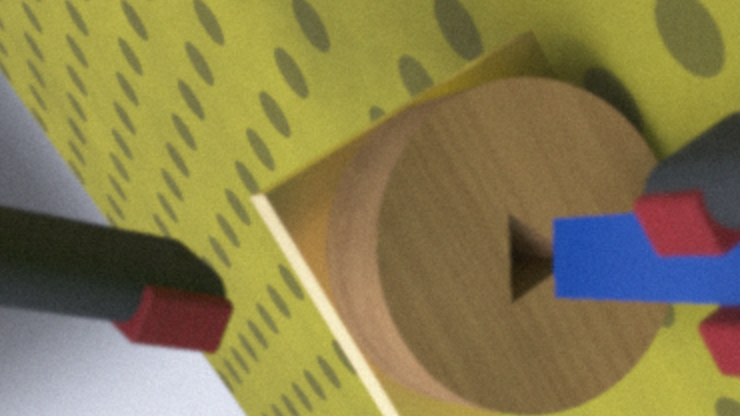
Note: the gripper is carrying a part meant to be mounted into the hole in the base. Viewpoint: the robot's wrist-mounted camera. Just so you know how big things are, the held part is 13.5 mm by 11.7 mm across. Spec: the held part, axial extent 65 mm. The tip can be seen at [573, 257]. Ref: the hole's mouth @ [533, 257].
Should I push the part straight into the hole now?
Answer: Yes. It's lined up and straight, so slide it straight in.

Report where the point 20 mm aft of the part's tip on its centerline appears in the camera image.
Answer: [634, 256]

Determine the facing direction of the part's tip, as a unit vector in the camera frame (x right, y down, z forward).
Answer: [-0.47, 0.00, 0.88]

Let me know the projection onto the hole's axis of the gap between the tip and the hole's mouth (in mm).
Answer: 15.8

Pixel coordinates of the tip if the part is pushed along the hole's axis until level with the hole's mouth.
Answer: [532, 258]

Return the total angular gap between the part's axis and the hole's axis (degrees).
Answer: 0
